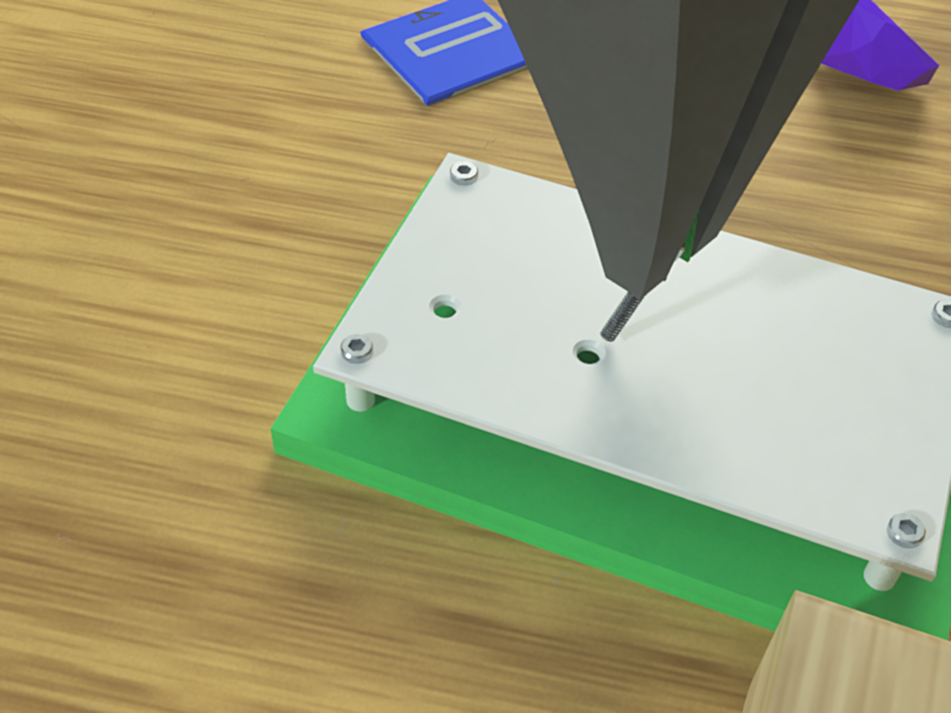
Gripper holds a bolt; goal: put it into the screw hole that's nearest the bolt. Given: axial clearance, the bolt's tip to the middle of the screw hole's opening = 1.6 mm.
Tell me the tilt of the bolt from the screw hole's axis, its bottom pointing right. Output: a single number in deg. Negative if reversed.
-21
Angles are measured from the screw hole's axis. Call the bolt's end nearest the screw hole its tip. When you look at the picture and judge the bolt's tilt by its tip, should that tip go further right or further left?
The tip should go further right.
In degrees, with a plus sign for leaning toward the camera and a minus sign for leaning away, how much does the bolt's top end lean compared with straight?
-15°
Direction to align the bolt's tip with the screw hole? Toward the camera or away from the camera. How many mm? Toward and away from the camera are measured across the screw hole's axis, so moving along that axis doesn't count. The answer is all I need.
3 mm toward
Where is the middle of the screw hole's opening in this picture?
x=589, y=352
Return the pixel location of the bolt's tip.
x=606, y=336
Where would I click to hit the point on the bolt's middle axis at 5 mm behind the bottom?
x=621, y=315
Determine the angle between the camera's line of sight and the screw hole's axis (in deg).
40
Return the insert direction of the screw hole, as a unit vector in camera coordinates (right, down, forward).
[-0.03, 0.64, 0.77]
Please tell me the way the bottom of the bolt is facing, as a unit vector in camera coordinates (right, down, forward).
[-0.42, 0.70, 0.58]
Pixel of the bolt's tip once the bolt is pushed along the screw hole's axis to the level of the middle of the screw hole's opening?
x=605, y=343
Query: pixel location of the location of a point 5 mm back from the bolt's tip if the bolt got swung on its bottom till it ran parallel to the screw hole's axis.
x=610, y=317
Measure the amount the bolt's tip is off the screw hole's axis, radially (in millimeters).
4
